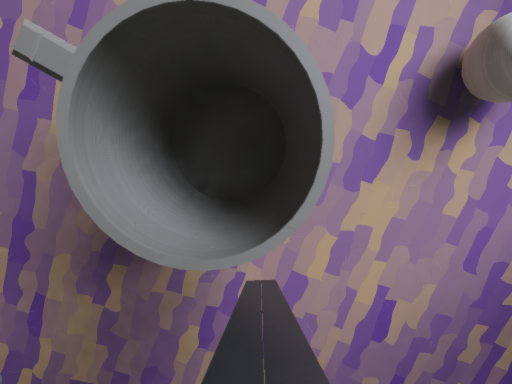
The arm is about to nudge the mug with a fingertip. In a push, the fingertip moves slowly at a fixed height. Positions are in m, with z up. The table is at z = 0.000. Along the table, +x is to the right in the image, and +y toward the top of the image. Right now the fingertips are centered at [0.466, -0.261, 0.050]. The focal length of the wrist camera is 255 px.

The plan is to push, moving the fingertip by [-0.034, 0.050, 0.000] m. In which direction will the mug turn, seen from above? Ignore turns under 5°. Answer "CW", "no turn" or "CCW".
CW
